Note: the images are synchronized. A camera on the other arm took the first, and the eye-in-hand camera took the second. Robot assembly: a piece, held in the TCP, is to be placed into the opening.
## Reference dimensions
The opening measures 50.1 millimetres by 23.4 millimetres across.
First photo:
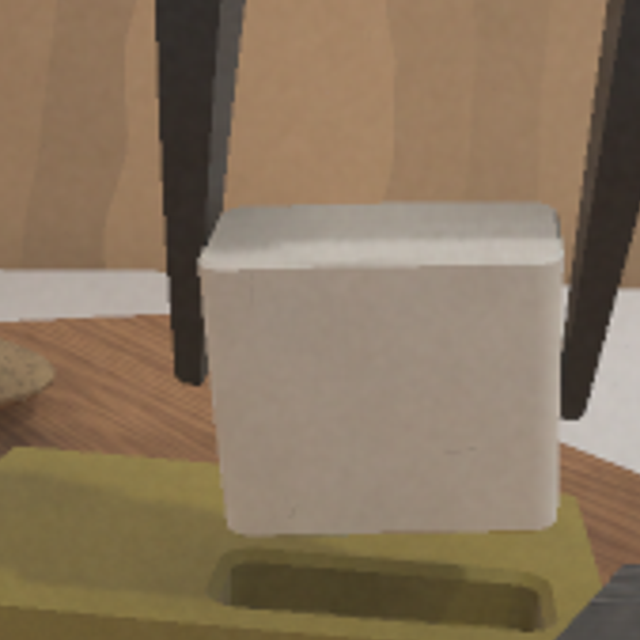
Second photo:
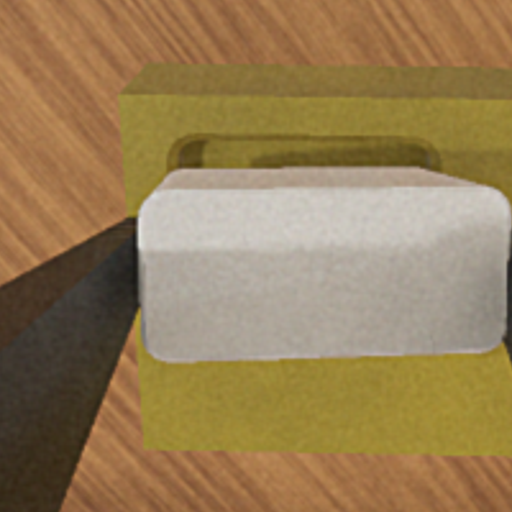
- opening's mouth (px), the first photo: (383, 587)
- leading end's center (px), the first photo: (393, 495)
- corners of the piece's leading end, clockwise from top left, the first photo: (247, 462), (547, 457), (554, 531), (228, 537)
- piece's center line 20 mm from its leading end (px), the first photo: (387, 378)
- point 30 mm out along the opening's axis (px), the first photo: (399, 399)
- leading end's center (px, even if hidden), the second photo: (299, 230)
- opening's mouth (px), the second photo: (303, 200)
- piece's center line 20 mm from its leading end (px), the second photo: (311, 247)
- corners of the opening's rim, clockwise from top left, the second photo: (174, 142), (433, 145), (426, 256), (180, 252)
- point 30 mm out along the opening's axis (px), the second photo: (299, 265)
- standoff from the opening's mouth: 15.0 mm
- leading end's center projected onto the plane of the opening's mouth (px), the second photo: (301, 200)
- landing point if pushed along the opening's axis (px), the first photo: (385, 588)
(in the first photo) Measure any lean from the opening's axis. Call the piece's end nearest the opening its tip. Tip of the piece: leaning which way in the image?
Right
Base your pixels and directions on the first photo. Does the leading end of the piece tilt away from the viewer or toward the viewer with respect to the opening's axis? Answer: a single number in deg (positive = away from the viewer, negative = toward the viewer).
+15
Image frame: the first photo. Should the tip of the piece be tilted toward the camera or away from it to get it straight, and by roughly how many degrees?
Toward the camera, 15°
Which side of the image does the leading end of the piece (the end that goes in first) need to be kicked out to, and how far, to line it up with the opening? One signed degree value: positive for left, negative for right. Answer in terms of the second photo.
-6°
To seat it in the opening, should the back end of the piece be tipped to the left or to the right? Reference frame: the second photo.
left
